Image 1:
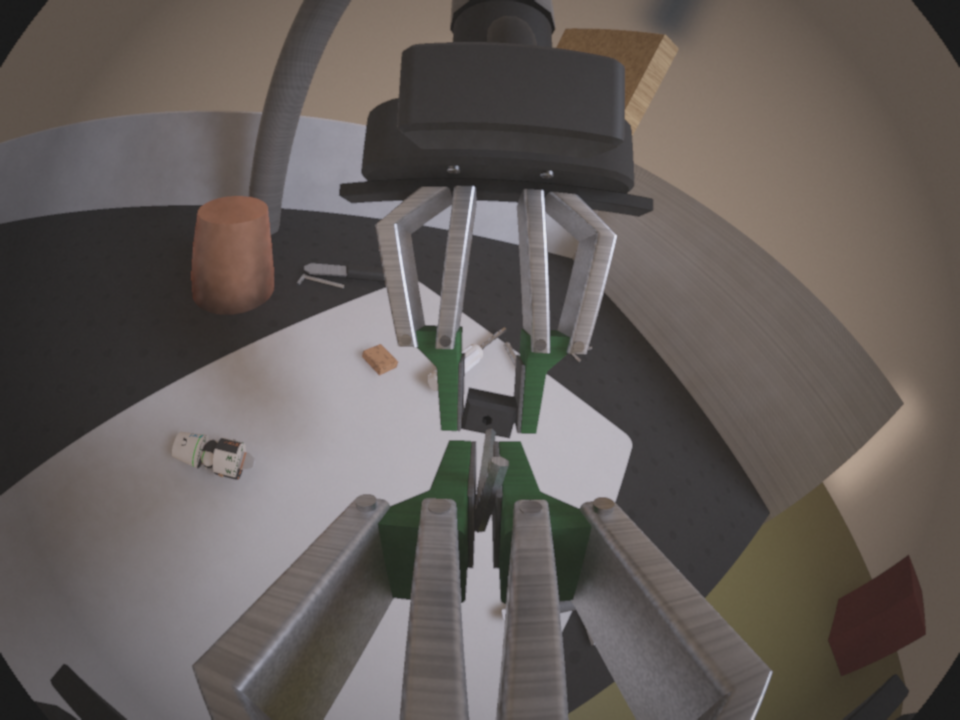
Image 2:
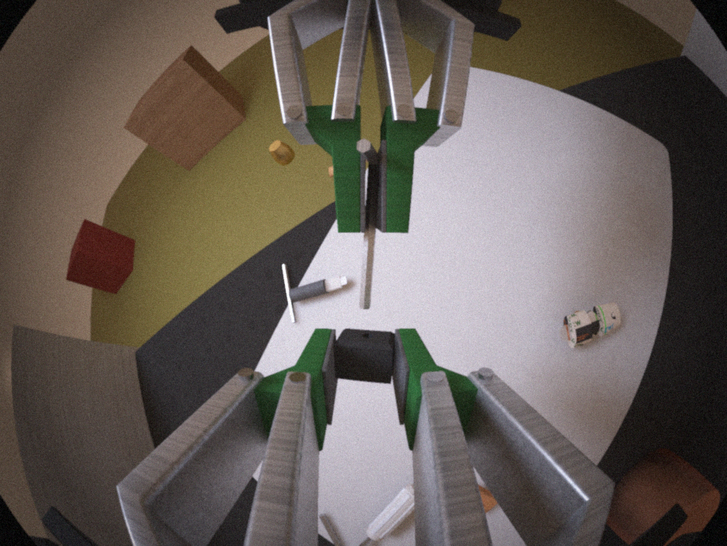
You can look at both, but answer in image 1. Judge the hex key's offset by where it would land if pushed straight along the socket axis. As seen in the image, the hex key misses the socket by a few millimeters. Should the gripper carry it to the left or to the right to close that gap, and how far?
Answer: To the left, 1.1 mm

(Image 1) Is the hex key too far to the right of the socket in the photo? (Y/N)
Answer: Y

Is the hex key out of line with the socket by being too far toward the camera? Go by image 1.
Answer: No

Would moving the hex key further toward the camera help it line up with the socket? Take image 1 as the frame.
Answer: Yes

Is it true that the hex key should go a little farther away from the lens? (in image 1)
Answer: No

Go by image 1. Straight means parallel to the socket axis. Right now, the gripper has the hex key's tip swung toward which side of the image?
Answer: Right

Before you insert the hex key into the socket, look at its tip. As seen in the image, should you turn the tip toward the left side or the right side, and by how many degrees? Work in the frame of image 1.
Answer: The left side, 3 degrees
